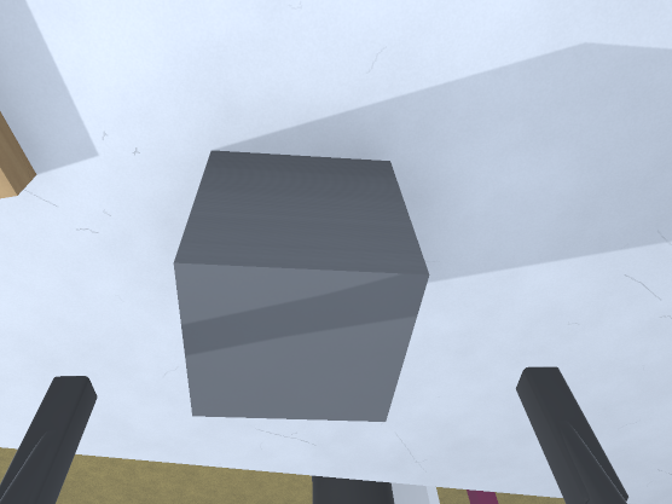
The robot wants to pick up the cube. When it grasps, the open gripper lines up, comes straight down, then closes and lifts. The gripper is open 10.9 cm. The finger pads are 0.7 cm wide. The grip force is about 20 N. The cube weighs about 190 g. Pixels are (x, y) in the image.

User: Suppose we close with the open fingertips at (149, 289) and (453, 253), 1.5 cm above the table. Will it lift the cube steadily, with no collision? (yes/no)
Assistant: yes
